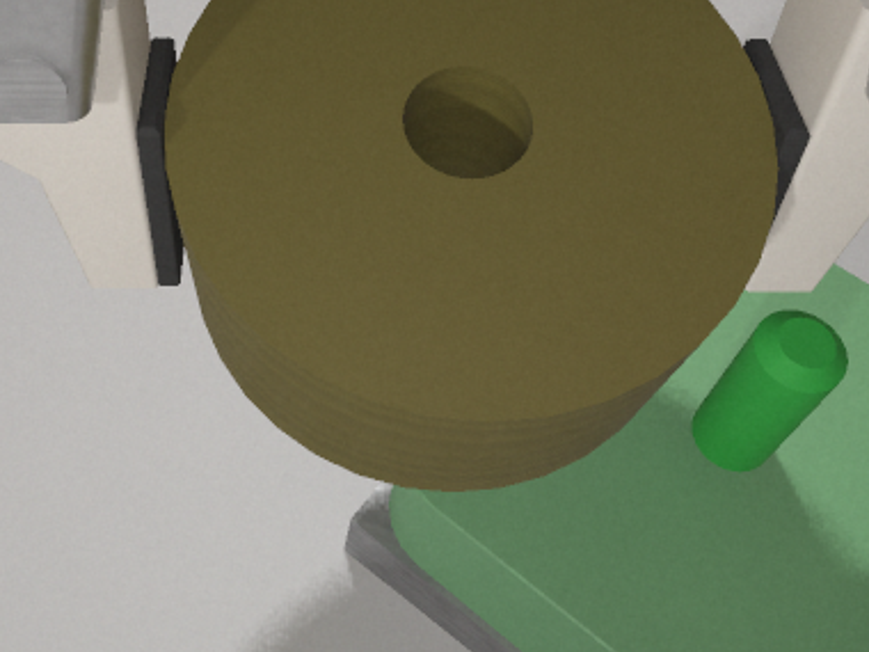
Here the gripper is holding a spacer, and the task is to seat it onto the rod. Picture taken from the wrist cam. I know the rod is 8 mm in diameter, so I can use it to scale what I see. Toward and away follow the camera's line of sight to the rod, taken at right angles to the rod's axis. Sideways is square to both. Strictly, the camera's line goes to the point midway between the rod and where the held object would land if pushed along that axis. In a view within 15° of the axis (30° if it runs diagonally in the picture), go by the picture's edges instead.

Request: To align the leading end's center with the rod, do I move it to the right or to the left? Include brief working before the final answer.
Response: Leading end at (438, 242), rod at (807, 342)
Gap along the axis ≈ 11.3 mm
Pushed straight on, it lands at (426, 307)
Its miss has a component of 356.6 px to the left
Scale that way ≈ 11.92 px/mm
Offset = 356.6 / 11.92 = 29.9 mm
=> right
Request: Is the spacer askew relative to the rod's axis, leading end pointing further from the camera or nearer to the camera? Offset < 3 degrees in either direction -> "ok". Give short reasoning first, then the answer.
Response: If it were straight, the spacer would be seen about 31° from end-on
It's seen about 25° from end-on
Its rear end leans 31 - 25 = 6° nearer to the camera, so its leading end points further from the camera
=> further
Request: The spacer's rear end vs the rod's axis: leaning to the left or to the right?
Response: right
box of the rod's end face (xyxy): [778, 317, 836, 368]
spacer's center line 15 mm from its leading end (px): (460, 153)
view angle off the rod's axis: 34 degrees
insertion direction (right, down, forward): [0.01, 0.57, 0.82]
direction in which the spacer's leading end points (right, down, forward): [0.01, 0.46, 0.89]
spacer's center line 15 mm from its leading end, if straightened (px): (458, 131)
